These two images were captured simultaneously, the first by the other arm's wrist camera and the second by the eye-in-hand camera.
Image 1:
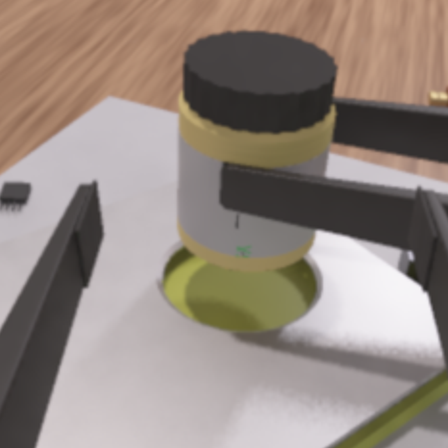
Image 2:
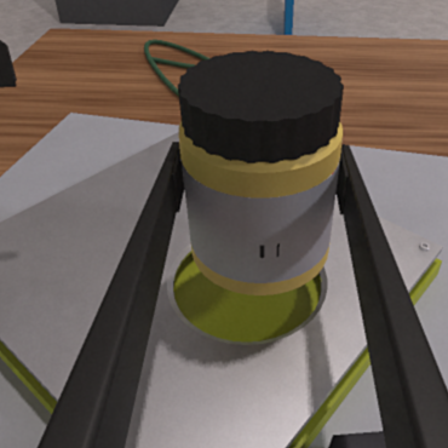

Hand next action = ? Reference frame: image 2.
Move the held jar 4.5 mm left. Then push it straight in.
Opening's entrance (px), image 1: (240, 275)
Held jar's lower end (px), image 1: (246, 232)
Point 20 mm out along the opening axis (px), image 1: (244, 228)
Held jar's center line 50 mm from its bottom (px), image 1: (257, 98)
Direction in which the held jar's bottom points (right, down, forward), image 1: [-0.08, 0.78, 0.62]
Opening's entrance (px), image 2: (247, 277)
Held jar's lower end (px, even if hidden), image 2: (260, 247)
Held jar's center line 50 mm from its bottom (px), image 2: (260, 120)
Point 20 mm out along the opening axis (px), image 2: (247, 237)
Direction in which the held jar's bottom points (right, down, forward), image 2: [-0.01, 0.80, 0.61]
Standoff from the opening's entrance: 15.6 mm
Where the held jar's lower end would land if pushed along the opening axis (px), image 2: (259, 278)
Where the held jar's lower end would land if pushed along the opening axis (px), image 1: (243, 267)
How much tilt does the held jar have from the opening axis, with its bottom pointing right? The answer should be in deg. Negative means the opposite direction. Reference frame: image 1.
-0.1
